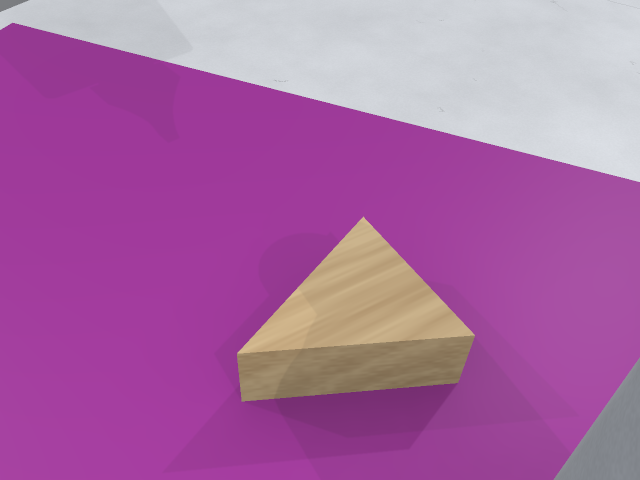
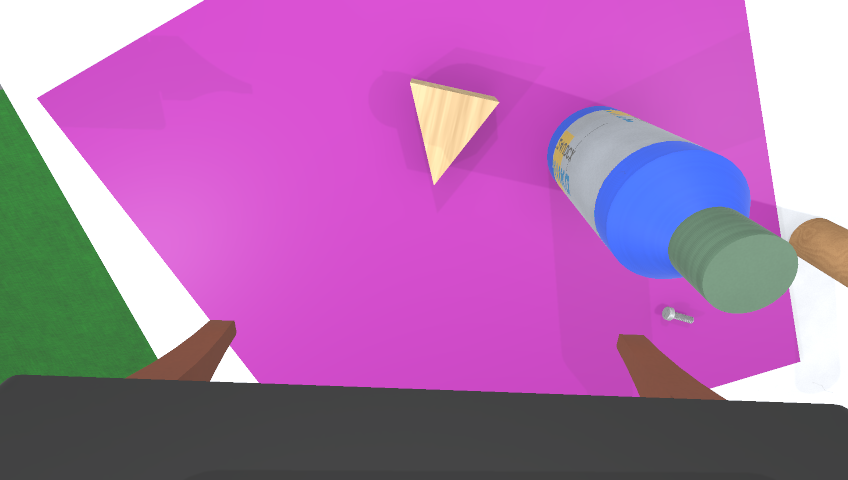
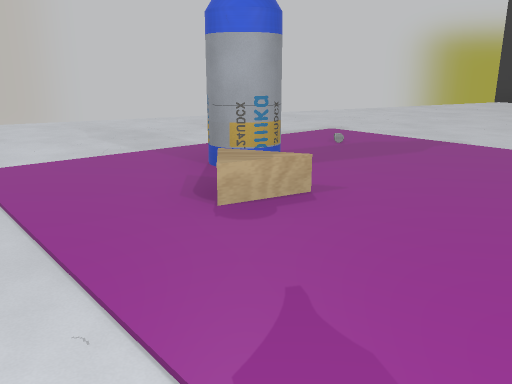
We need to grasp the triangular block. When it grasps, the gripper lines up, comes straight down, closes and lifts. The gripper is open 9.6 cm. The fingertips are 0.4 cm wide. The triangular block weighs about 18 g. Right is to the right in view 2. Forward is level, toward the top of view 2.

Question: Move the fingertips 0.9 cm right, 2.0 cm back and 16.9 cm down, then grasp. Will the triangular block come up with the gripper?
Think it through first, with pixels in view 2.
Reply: Open fingertips: [366, 189] and [524, 194]
Their height above the table: 1.8 cm
Way in: clear.
Between the pads: nothing. They close 0.3 cm to the side of it.
Answer: No.

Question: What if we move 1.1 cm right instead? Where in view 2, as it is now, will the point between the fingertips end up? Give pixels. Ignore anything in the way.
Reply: [468, 333]

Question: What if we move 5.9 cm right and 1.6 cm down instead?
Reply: [639, 301]

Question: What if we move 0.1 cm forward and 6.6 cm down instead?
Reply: [429, 227]

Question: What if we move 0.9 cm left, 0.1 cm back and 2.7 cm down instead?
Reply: [398, 281]

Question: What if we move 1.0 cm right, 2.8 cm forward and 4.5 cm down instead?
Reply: [459, 174]

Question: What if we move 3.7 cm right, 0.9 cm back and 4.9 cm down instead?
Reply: [533, 270]

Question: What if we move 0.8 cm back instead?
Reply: [425, 358]

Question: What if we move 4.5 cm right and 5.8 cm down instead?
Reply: [551, 238]
